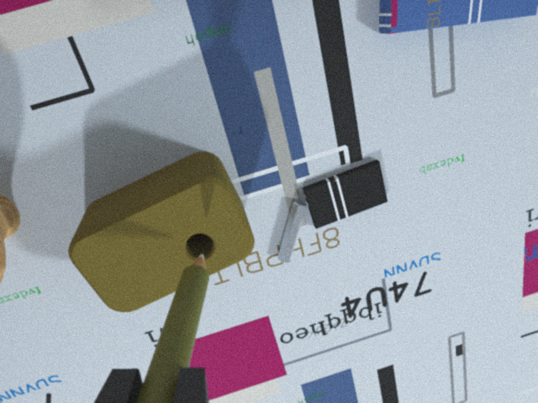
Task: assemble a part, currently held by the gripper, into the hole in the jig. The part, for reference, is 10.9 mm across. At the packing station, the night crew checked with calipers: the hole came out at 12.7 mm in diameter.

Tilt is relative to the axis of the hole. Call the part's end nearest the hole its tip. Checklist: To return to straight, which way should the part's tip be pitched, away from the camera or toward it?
The tip should be pitched 3° toward the camera.

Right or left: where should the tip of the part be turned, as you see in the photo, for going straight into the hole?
left

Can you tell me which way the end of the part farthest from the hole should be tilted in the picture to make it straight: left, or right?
Right

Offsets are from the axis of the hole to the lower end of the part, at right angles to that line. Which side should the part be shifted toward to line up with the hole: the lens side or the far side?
the far side

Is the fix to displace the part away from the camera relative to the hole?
Yes

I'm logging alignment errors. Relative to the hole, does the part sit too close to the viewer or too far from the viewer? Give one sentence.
It sits too close to the viewer.
